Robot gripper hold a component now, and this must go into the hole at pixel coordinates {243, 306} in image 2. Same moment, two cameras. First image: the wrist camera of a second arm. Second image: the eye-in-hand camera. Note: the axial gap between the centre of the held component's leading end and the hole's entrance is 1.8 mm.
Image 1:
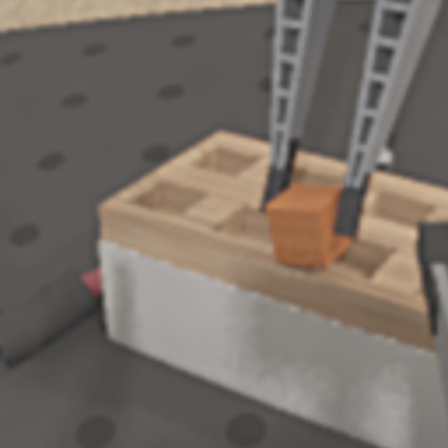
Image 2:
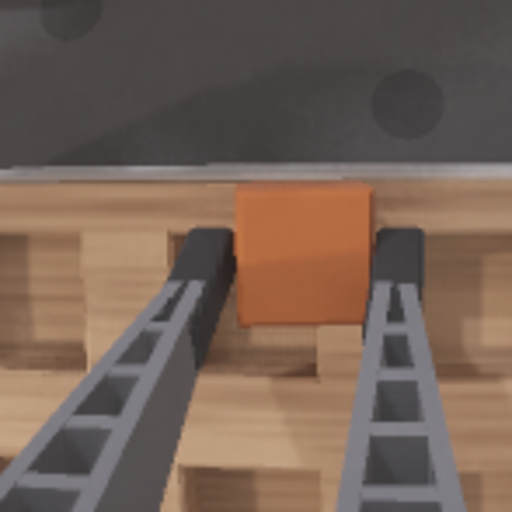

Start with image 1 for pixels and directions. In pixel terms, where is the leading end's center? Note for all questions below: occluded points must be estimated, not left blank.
(314, 254)
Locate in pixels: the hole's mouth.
(352, 253)
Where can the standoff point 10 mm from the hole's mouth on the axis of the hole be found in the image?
(354, 227)
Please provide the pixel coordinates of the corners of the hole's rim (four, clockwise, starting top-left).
(306, 259), (338, 230), (397, 247), (368, 278)
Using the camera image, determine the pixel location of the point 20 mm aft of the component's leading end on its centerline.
(305, 199)
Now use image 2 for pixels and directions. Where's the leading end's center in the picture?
(298, 242)
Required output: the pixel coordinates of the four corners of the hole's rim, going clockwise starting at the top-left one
(171, 234), (314, 235), (317, 378), (176, 375)
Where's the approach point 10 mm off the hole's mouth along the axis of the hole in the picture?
(230, 317)
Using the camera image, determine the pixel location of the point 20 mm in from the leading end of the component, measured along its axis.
(305, 257)
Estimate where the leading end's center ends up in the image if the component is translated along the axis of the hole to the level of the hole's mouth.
(300, 241)
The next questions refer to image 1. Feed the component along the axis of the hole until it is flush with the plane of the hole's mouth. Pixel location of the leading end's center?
(314, 259)
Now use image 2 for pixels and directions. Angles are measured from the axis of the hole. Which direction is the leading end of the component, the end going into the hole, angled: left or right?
left
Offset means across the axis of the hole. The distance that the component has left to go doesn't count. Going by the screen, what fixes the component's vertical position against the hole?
Bring it lower
